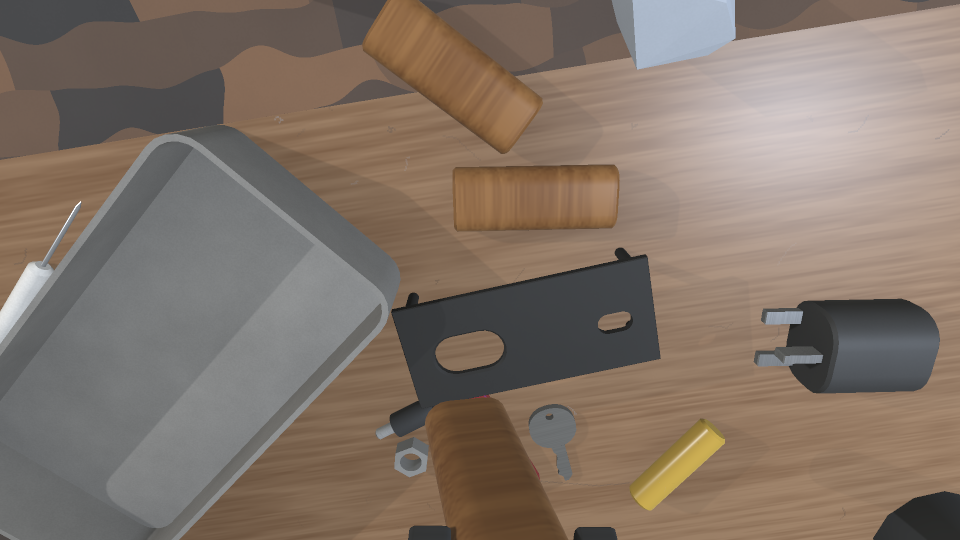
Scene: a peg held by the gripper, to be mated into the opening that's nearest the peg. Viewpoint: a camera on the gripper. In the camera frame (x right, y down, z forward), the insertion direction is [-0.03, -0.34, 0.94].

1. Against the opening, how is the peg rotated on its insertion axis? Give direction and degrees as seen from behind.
Clockwise 14.4°

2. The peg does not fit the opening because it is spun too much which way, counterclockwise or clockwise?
clockwise

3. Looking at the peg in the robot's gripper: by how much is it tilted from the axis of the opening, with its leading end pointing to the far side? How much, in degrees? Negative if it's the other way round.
3.0

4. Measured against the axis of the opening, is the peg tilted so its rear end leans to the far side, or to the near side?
near side

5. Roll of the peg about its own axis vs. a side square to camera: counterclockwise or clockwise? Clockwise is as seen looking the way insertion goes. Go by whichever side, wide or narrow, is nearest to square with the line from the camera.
clockwise

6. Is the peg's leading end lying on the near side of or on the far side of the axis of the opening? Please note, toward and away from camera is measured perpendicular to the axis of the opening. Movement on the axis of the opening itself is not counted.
near side

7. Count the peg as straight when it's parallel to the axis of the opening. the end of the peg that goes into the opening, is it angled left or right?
left

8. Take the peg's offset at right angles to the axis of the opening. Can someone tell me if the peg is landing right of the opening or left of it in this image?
It's landing left of it.
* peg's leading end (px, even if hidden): (465, 417)
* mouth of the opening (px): (469, 353)
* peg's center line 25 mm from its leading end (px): (481, 464)
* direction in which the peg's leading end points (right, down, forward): [-0.23, -0.28, 0.93]

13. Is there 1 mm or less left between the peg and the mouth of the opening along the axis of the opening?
no
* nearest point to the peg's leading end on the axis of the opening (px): (468, 431)
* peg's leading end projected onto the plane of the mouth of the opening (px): (467, 342)
